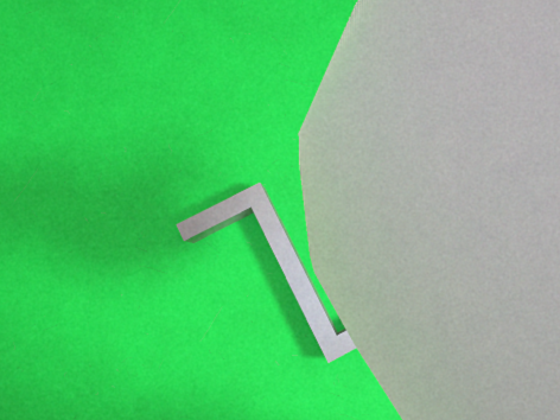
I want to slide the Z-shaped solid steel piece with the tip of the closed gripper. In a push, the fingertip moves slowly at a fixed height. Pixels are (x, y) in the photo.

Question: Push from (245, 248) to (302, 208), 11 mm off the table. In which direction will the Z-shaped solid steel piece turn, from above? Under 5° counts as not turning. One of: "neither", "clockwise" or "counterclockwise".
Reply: clockwise
